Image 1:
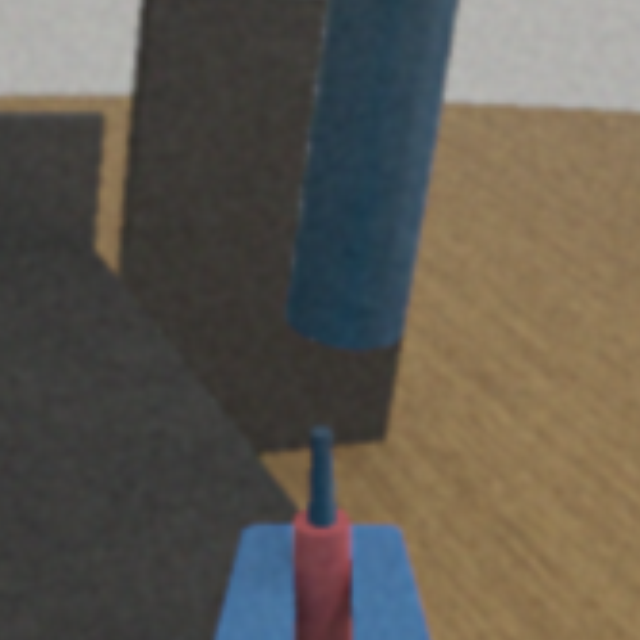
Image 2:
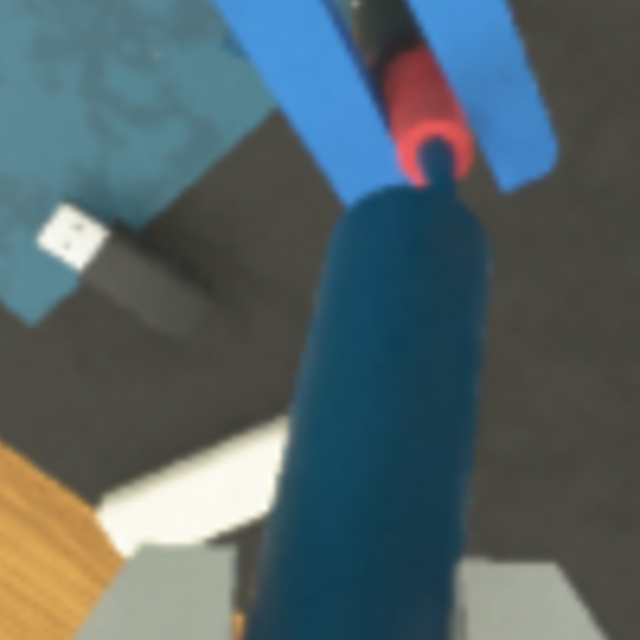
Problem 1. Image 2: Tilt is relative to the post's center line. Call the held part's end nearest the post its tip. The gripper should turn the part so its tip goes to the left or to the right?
So the tip goes to the left.

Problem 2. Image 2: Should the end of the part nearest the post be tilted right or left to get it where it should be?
left

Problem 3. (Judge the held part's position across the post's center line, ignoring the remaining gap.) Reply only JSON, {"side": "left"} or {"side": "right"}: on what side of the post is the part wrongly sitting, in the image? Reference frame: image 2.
{"side": "left"}

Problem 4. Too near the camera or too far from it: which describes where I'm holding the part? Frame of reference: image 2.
Too near the camera.

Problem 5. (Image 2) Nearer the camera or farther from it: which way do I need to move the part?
Farther from it.

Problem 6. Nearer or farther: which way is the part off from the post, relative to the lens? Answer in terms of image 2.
Nearer
